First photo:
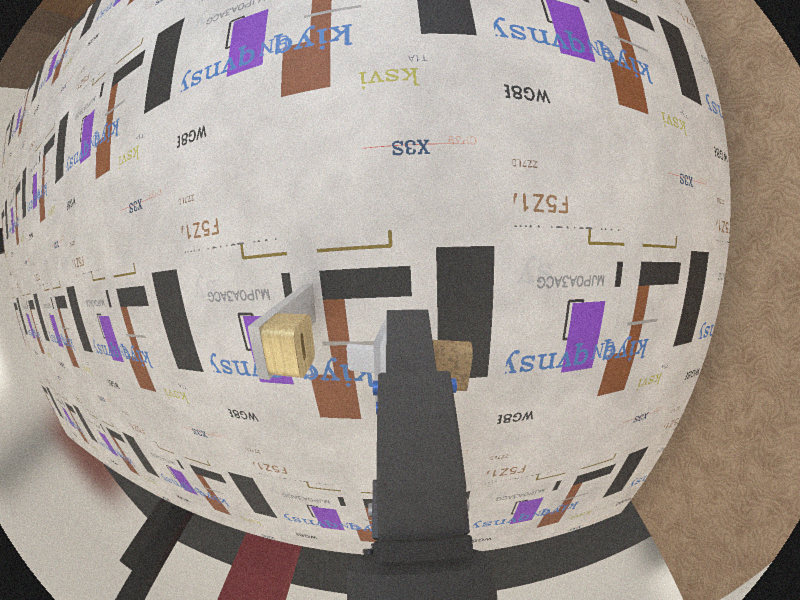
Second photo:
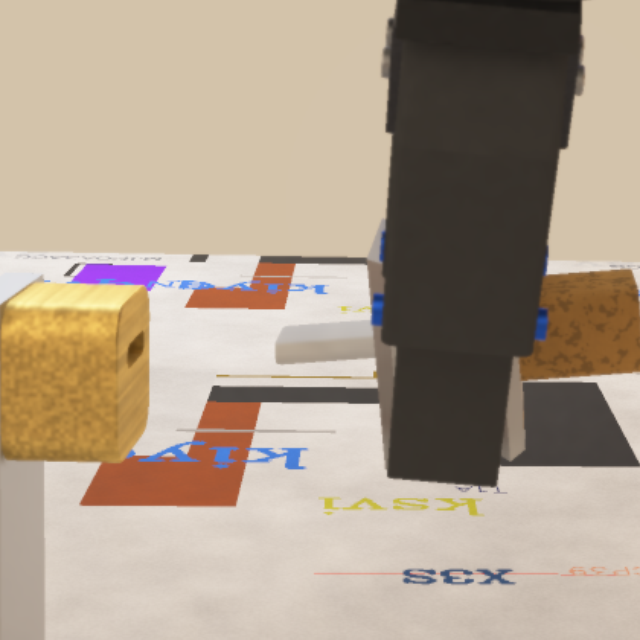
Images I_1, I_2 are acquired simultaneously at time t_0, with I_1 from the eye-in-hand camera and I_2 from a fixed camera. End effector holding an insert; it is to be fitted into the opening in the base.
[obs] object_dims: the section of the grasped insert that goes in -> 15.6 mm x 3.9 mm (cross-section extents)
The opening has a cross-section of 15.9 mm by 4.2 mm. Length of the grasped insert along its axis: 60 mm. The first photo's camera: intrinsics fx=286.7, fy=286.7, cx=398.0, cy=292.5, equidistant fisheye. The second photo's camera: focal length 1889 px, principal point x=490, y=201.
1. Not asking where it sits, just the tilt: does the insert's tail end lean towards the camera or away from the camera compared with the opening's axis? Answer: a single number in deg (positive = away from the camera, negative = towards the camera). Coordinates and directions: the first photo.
-4.8
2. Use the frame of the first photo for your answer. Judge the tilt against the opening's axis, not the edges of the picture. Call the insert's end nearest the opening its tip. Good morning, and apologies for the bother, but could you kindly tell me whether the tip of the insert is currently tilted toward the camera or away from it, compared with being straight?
Away
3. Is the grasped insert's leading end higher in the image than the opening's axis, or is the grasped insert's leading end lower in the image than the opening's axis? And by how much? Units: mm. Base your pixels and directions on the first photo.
Lower, 4 mm
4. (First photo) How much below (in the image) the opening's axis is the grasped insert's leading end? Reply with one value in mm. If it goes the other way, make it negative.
4
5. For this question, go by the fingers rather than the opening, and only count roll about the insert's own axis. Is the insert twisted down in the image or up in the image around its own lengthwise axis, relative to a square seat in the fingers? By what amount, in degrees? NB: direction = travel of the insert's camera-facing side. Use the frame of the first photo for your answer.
Up, 25.1 deg
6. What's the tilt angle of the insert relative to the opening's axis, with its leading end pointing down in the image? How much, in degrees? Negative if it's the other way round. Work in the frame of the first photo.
-3.5
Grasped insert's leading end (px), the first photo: x=348, y=357
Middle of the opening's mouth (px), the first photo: x=303, y=346
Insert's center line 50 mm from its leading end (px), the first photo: x=447, y=365
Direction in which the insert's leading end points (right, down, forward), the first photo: [-0.99, -0.06, 0.13]
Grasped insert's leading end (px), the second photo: x=280, y=345
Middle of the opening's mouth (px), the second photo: x=135, y=349
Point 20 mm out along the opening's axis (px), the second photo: x=252, y=351
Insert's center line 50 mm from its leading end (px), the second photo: x=575, y=323
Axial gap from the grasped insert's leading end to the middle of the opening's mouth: 25 mm
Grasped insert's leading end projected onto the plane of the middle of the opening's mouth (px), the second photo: x=132, y=341
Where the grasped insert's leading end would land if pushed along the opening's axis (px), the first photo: x=302, y=354
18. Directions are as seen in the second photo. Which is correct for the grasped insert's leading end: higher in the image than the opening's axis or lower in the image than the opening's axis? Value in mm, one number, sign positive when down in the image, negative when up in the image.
-1
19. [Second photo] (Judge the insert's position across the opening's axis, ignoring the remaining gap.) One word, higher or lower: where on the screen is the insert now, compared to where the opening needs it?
higher
